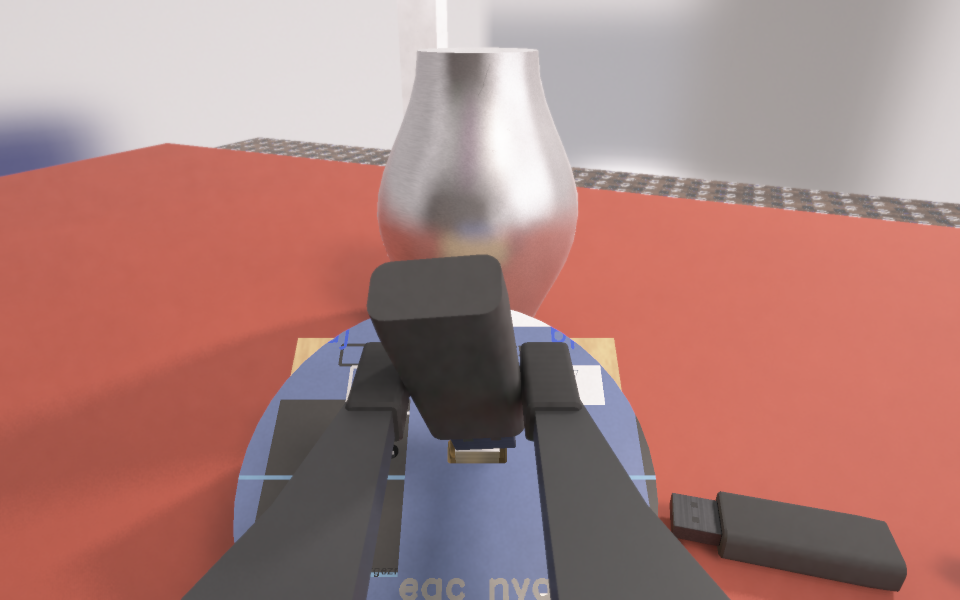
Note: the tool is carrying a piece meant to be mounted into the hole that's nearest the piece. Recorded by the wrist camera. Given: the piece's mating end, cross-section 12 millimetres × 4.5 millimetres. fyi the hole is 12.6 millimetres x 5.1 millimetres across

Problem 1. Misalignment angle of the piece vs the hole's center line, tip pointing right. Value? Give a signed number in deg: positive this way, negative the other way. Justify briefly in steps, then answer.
Tip at (485, 438)
50 mm back along its center line: (437, 297)
If it were straight, that would be at (487, 298)
The difference has a component of 50.4 px left
At about 7.97 px/mm, that's 50.4 / 7.97 = 6.3 mm
Its rear end leans asin(6.3 / 50) = 7° that way, so its tip points right
=> 7

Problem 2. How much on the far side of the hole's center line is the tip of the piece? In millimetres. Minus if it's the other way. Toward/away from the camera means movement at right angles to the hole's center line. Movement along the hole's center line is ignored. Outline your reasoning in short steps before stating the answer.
Tip at (485, 438), hole at (477, 451)
Gap along the axis ≈ 9.1 mm
Pushed straight in, it lands at (485, 453)
Its miss has a component of 2.1 px closer to the camera
Scale that way ≈ 4.63 px/mm
Offset = 2.1 / 4.63 = 0.5 mm
=> -0.5

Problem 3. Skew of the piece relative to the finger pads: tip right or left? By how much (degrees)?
7° right

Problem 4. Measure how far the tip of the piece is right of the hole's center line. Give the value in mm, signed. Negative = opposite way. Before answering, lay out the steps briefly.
Tip at (485, 438), hole at (477, 451)
Gap along the axis ≈ 9.1 mm
Pushed straight in, it lands at (485, 453)
Its miss has a component of 8.0 px right
Scale that way ≈ 4.72 px/mm
Offset = 8.0 / 4.72 = 1.7 mm
=> 1.7
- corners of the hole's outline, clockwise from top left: (447, 439), (506, 439), (507, 463), (447, 463)
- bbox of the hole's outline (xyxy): [447, 439, 507, 463]
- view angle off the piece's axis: 21°
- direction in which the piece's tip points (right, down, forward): [0.13, 0.55, 0.82]
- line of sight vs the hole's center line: 19°
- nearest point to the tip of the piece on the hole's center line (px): (476, 436)
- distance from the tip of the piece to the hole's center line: 1.8 mm
